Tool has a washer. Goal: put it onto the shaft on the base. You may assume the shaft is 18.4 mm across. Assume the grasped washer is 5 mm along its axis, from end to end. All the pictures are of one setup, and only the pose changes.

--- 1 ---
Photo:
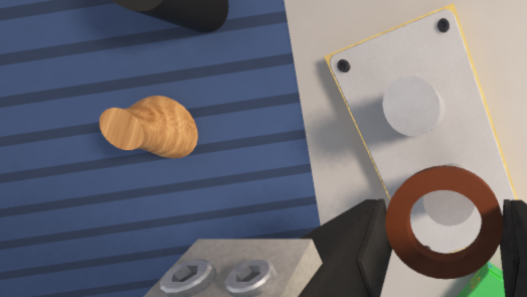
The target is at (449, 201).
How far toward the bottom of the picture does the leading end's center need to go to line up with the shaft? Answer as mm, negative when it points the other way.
2
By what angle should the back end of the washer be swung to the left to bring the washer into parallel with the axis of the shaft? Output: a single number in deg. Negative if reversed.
-1.0
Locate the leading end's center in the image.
(445, 220)

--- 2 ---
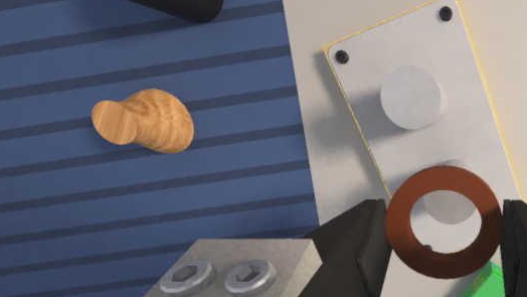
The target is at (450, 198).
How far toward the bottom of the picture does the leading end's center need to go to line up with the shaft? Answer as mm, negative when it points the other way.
0
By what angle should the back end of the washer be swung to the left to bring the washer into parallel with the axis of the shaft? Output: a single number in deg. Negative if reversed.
0.0
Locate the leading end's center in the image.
(445, 220)

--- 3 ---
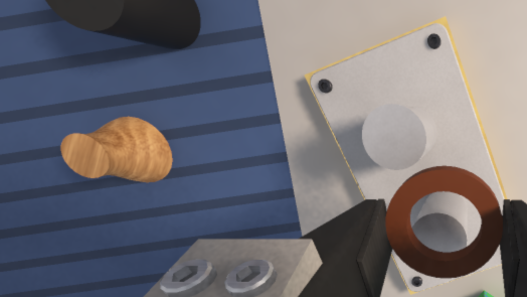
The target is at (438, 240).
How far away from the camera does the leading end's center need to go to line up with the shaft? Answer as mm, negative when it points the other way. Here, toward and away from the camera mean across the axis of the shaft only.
12
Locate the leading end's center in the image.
(445, 220)

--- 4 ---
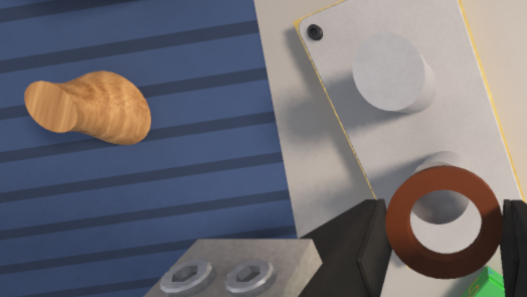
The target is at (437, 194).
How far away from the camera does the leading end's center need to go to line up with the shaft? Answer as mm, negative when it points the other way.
-4
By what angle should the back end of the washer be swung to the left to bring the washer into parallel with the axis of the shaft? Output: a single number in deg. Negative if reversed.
0.0
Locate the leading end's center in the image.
(445, 220)

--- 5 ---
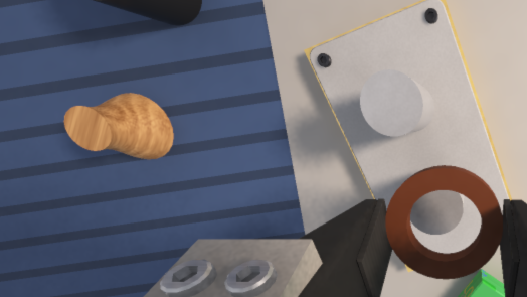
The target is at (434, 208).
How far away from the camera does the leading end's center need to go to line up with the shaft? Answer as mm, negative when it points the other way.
3
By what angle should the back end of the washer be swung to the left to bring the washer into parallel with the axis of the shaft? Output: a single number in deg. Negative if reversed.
0.0
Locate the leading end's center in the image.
(445, 220)

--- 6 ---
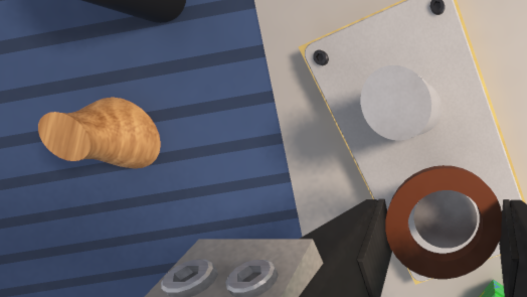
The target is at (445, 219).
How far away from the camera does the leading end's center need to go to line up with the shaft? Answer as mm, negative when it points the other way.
2
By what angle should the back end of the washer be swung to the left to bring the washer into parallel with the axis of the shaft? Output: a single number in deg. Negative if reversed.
8.6
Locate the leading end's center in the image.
(444, 220)

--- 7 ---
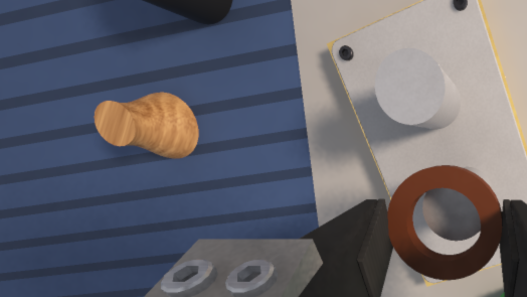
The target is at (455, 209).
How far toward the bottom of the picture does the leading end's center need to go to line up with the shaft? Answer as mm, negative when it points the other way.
-2
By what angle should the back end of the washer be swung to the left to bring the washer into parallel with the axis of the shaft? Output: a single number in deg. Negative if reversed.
-2.1
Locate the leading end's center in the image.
(447, 220)

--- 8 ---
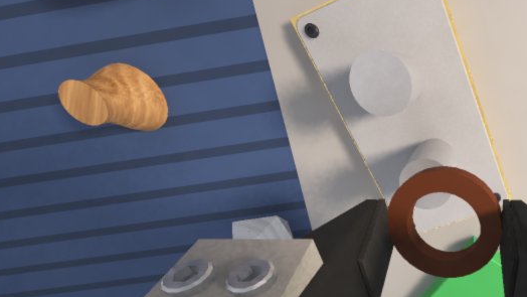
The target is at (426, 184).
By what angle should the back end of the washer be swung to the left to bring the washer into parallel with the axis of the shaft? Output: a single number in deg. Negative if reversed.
-9.1
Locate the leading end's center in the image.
(447, 220)
